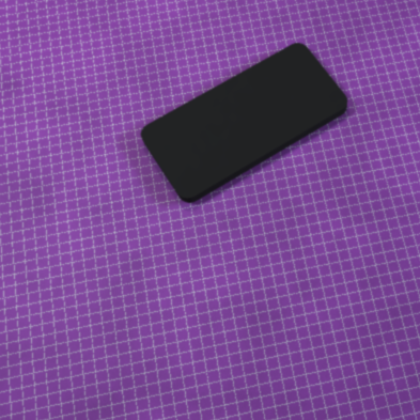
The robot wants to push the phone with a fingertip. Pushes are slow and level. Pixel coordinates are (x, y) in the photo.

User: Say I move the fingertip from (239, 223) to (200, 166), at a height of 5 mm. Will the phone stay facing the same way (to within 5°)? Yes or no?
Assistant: No

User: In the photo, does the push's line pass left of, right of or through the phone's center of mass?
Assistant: Left of it

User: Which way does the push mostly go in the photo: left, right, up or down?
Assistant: up
